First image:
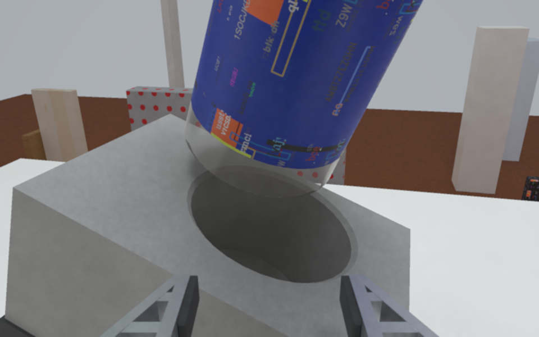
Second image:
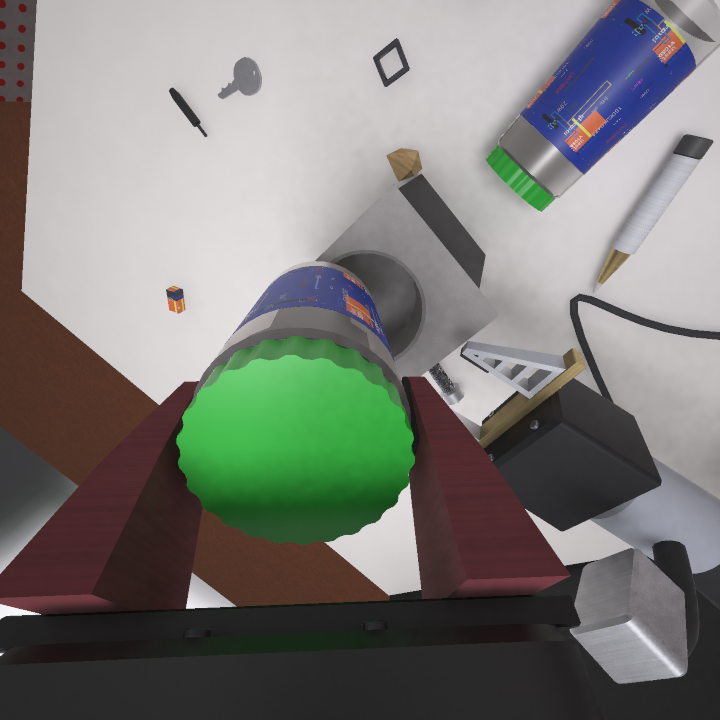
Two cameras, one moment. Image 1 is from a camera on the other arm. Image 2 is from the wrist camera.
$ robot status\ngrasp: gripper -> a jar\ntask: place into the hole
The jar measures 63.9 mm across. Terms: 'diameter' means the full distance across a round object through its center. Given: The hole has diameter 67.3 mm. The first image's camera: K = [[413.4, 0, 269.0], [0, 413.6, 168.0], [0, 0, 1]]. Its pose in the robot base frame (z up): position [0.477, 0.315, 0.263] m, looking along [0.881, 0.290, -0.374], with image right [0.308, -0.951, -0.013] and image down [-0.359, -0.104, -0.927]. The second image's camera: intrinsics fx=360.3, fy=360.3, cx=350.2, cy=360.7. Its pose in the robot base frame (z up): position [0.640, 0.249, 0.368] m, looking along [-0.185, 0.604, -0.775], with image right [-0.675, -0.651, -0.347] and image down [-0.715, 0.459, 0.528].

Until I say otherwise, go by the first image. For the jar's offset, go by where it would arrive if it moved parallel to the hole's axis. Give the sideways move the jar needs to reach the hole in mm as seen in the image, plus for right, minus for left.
+16 mm
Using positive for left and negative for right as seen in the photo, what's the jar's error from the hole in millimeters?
+16 mm
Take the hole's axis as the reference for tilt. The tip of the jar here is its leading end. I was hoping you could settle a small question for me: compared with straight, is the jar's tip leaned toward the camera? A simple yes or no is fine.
No
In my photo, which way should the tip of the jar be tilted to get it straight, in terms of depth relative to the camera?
Toward the camera
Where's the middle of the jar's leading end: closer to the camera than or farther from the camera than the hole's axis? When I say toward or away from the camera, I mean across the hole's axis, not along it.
Farther
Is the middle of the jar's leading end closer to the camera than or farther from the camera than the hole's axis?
Farther
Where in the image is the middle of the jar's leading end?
(259, 147)
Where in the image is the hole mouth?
(275, 215)
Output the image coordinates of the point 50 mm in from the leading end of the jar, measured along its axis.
(300, 36)
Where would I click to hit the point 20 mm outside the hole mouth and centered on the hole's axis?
(293, 174)
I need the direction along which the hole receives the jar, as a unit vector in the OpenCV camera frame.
[-0.33, 0.83, 0.45]
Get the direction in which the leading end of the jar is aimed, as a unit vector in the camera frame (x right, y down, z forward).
[-0.30, 0.75, 0.59]
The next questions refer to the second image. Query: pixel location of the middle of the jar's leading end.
(318, 319)
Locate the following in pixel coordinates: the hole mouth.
(365, 312)
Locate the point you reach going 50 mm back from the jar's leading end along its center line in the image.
(313, 355)
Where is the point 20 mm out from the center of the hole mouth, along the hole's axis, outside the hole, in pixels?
(363, 319)
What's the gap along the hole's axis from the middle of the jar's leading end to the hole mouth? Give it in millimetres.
16 mm
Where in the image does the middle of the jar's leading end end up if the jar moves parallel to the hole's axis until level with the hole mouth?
(323, 313)
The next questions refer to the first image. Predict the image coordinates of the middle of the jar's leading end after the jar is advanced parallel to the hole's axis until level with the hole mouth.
(247, 178)
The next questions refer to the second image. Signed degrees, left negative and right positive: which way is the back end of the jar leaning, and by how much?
+7°
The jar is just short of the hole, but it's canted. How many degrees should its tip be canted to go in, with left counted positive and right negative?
-7°
